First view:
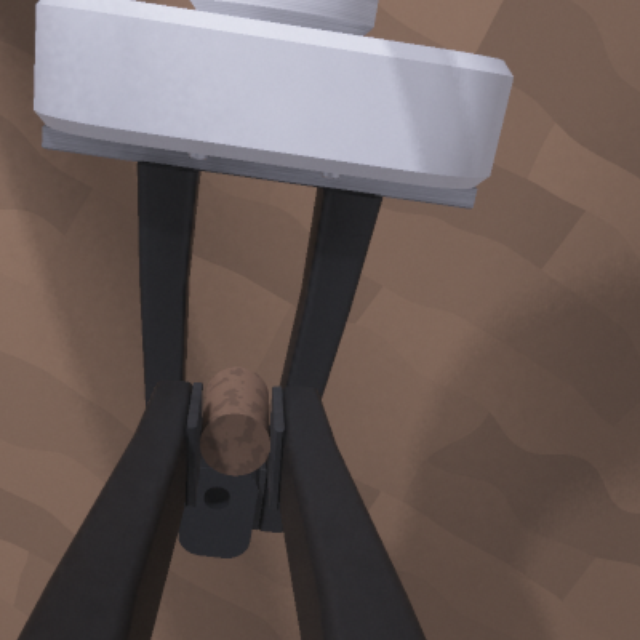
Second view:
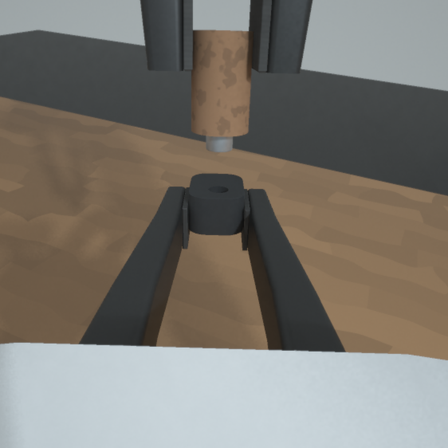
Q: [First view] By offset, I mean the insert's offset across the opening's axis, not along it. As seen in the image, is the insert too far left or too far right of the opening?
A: Too far right

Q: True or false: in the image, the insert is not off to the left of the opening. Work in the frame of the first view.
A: True

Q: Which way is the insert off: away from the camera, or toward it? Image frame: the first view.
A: toward

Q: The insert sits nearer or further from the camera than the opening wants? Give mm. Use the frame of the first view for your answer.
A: Nearer, 51.5 mm.

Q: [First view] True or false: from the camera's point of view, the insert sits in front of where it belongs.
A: True
